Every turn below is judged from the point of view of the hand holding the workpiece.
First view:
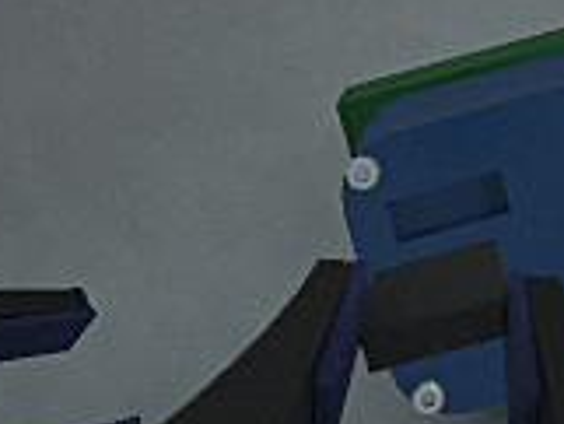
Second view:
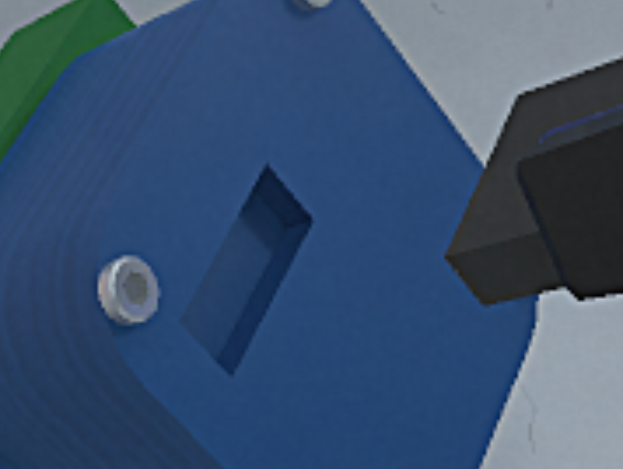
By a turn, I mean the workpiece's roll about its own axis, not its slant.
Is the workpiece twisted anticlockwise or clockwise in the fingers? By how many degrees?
21 degrees anticlockwise
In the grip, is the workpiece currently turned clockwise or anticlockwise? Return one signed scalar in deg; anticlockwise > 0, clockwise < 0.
21
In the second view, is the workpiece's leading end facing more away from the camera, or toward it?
away
